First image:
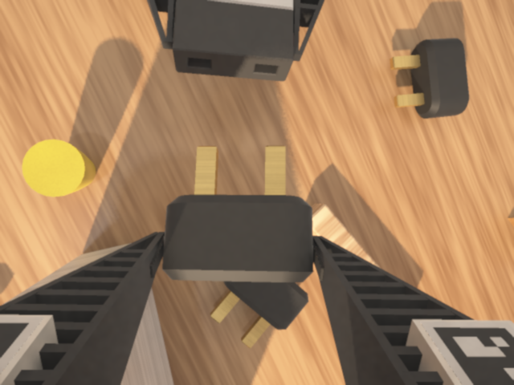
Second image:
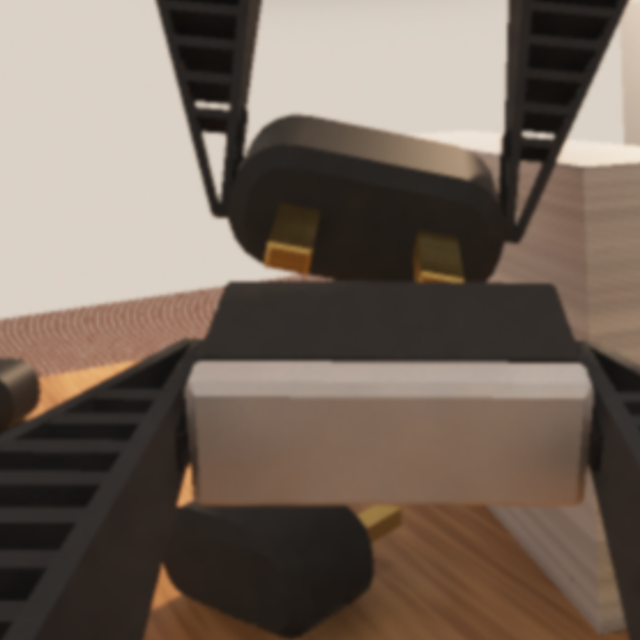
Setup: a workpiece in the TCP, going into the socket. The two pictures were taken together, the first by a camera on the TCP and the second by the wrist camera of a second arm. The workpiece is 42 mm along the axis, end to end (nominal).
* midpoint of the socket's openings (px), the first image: (232, 66)
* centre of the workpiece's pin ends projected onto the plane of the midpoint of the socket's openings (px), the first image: (243, 74)
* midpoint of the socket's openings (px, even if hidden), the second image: (390, 333)
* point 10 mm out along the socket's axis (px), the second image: (391, 297)
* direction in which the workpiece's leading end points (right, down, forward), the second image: [0.02, 0.33, -0.94]
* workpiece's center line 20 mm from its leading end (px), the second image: (367, 224)
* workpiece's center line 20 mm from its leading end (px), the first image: (239, 207)

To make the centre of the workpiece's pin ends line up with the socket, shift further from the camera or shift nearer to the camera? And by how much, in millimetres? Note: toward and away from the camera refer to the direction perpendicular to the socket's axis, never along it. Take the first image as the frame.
4.3 mm nearer

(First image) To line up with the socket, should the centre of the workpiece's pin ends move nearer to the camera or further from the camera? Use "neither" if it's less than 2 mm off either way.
nearer
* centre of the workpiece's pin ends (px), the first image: (241, 147)
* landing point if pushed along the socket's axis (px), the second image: (357, 364)

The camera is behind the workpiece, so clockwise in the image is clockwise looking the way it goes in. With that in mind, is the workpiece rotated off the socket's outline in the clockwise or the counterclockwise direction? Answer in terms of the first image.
It's rotated off in the counterclockwise direction.

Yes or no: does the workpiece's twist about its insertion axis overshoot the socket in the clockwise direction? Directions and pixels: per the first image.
No
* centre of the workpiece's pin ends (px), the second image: (364, 274)

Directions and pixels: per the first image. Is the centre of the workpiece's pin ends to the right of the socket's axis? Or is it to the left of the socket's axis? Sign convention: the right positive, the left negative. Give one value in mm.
3.6

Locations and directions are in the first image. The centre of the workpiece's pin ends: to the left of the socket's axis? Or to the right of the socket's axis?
right

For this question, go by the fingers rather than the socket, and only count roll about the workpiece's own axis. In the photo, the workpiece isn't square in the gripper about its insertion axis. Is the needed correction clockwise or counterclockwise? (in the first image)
Clockwise

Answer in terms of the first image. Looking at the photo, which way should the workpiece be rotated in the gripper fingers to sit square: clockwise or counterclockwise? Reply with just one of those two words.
clockwise
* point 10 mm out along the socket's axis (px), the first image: (231, 94)

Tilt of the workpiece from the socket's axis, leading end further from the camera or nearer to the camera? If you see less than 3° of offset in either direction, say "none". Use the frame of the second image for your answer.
none

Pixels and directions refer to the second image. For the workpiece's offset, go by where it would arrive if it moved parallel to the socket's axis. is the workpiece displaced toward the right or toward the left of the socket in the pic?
toward the left

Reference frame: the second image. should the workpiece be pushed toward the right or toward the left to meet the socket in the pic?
toward the right
